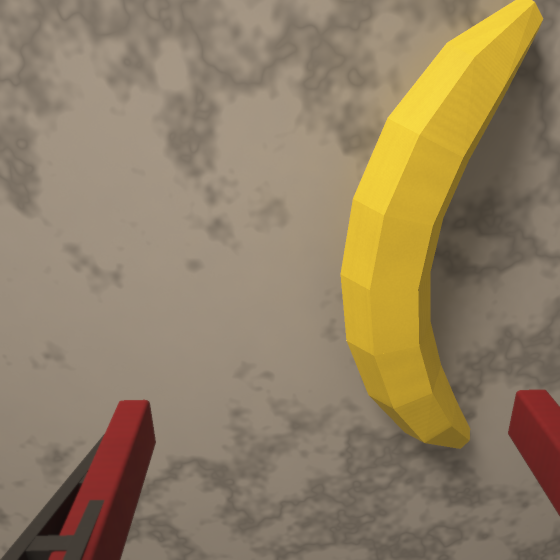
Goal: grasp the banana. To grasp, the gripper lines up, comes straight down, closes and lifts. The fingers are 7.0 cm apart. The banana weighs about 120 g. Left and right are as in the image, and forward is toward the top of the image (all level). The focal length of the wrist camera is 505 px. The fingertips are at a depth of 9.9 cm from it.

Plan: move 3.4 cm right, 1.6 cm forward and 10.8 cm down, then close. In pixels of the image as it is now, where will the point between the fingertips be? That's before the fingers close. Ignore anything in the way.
(392, 196)

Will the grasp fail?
No.

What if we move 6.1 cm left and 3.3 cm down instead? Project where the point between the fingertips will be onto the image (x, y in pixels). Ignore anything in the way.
(77, 335)

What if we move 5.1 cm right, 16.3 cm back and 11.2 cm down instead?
(392, 525)
